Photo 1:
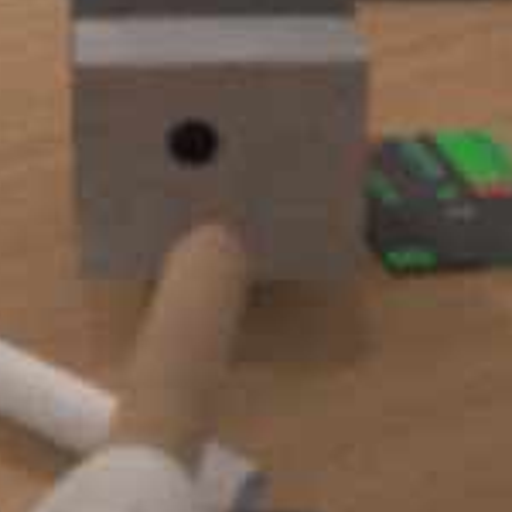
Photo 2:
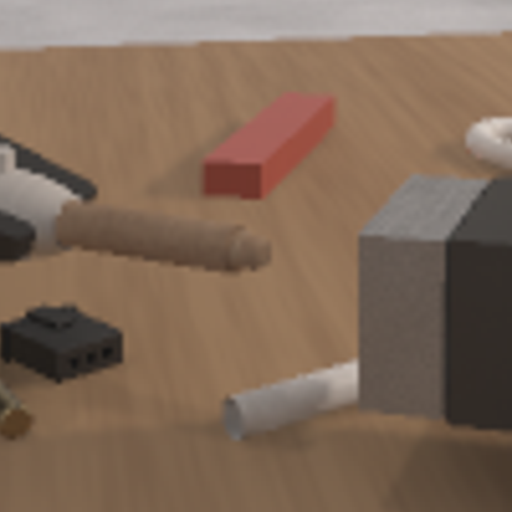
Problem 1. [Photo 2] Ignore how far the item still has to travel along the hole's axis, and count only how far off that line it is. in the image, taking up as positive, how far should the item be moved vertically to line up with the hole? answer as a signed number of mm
+1.1 mm
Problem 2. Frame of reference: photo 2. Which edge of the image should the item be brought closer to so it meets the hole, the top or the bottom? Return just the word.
top
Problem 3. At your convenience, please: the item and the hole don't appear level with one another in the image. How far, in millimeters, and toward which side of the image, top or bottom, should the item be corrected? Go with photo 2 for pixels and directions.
Toward the top, 1.1 mm
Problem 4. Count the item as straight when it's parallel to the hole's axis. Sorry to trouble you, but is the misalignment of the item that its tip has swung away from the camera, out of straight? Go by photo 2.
No
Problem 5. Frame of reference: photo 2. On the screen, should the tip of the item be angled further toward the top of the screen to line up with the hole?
Yes
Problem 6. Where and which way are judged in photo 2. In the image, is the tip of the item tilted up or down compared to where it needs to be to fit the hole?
down
